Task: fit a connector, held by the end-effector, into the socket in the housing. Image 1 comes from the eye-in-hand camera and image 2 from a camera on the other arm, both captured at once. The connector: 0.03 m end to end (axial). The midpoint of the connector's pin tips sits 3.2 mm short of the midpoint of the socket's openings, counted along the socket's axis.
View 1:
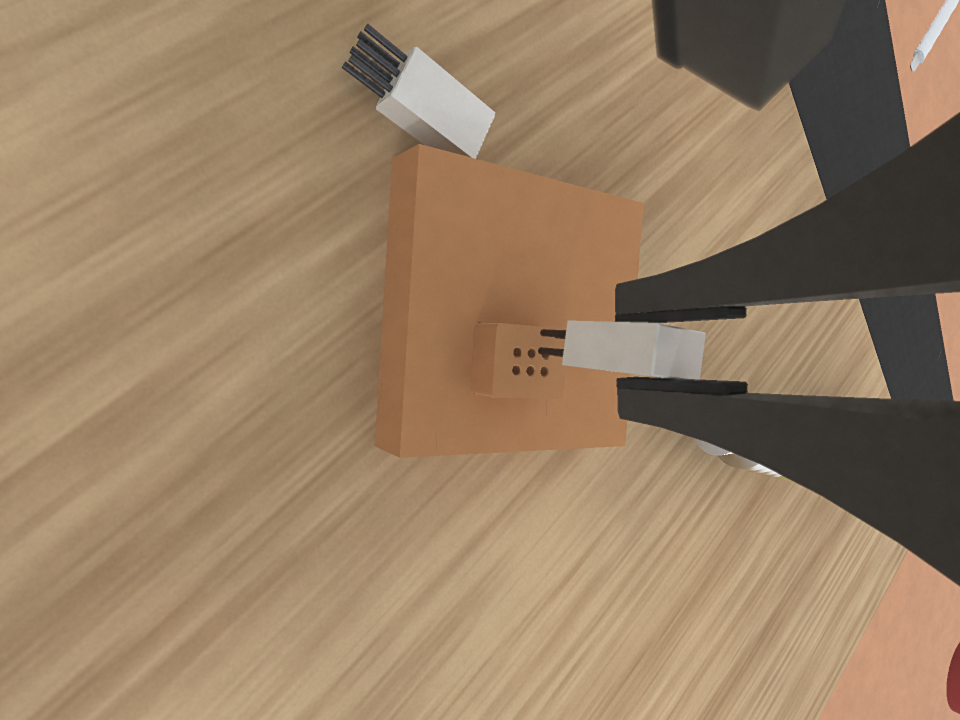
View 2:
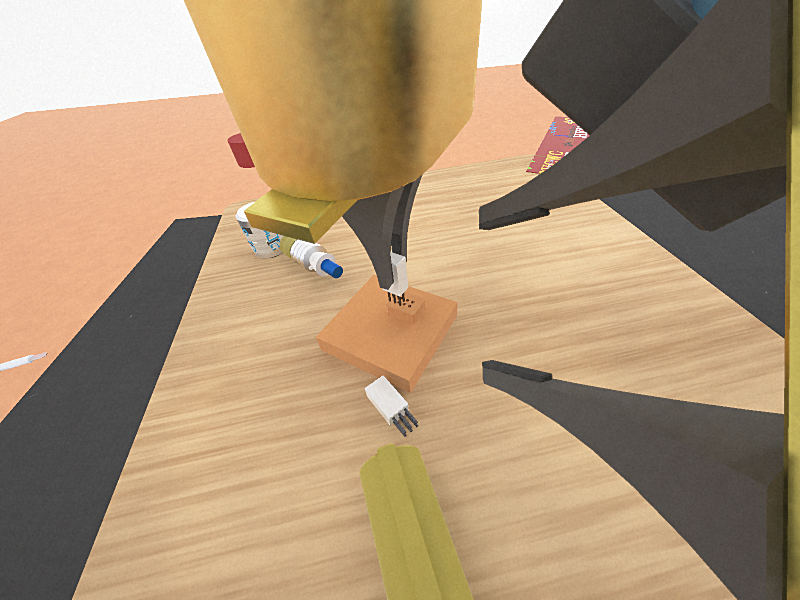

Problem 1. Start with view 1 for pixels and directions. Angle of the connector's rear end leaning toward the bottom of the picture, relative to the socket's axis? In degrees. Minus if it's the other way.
1
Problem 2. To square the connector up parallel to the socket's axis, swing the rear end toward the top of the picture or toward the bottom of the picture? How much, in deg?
1 degree up
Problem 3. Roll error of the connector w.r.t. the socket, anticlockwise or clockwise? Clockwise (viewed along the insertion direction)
Clockwise
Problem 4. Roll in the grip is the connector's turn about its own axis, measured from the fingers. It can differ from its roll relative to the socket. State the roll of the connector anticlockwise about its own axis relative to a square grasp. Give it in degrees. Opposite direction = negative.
-8
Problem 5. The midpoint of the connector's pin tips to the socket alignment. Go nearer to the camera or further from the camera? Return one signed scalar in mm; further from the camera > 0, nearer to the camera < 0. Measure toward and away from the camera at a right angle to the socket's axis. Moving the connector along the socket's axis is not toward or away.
-3.1
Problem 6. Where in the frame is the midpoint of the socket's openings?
(531, 362)
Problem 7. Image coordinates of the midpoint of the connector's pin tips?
(555, 343)
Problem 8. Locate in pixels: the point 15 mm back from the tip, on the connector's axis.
(610, 348)
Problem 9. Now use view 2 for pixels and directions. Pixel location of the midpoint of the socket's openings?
(405, 302)
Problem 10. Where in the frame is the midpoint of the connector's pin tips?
(396, 300)
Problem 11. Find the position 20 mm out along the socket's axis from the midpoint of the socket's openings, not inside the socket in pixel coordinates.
(402, 275)
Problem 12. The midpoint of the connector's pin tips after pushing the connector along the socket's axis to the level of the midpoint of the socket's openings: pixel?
(397, 304)
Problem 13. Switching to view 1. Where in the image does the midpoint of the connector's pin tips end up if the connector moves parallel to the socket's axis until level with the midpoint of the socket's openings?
(545, 343)
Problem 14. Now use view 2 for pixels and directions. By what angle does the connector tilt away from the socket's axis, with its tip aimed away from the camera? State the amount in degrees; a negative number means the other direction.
-1
